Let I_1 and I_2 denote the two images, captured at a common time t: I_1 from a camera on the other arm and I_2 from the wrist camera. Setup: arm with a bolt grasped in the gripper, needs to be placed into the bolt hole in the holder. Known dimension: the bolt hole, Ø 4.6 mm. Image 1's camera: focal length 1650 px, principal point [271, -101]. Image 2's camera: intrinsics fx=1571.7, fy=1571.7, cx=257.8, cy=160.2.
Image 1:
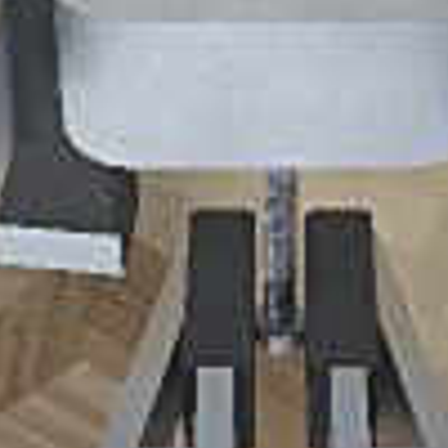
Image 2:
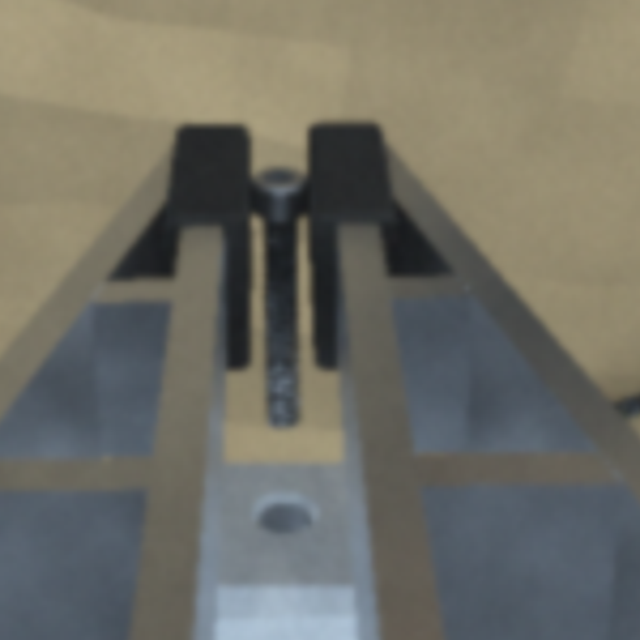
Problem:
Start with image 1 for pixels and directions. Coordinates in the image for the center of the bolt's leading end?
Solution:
[281, 163]
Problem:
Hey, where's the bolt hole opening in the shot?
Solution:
[281, 82]
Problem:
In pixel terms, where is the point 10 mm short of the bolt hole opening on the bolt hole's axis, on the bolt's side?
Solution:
[281, 169]
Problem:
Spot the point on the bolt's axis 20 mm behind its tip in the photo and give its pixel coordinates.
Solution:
[280, 319]
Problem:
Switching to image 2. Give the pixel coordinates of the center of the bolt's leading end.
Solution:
[283, 420]
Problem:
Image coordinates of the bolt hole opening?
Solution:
[284, 512]
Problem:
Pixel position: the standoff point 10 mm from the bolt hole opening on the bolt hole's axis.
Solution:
[283, 414]
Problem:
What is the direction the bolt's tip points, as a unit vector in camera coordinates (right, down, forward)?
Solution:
[0.02, 0.91, 0.41]
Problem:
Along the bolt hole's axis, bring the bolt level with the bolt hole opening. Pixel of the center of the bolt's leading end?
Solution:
[284, 512]
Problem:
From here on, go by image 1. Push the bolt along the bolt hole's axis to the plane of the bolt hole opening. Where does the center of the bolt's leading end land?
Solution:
[281, 82]
